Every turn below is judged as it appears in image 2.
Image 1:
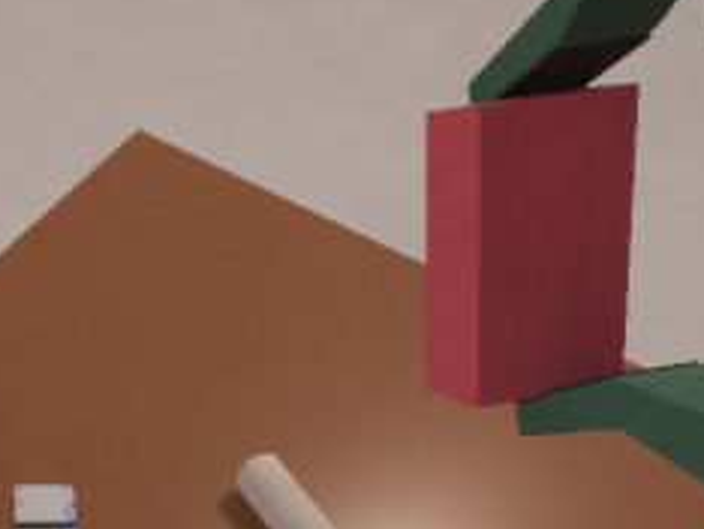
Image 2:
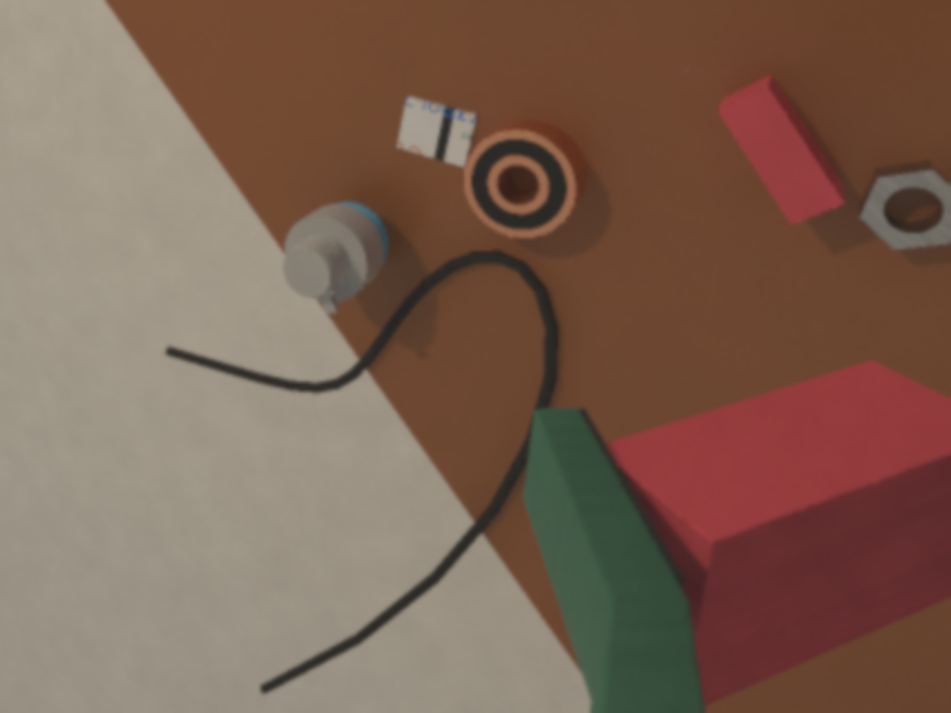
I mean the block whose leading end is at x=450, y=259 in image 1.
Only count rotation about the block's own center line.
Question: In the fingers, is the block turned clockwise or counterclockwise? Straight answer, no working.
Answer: Counterclockwise
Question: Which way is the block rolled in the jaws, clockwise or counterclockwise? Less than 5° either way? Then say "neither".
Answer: Counterclockwise
